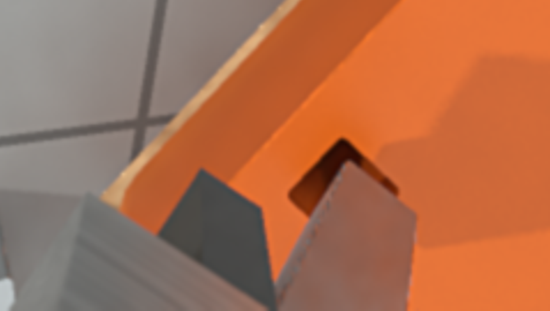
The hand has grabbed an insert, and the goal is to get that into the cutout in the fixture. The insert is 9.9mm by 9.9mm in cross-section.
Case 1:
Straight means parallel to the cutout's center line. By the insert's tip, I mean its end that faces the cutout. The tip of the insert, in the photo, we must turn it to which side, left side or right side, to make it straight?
left
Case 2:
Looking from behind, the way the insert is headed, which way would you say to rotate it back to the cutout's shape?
Clockwise.
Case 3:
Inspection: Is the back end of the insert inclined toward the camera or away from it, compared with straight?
The back end is inclined 17° toward the camera.
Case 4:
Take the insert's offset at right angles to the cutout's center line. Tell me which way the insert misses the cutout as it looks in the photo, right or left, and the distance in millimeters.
Right, 0.8 millimeters
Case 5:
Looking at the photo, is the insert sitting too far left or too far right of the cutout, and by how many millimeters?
Too far right, 0.8 mm
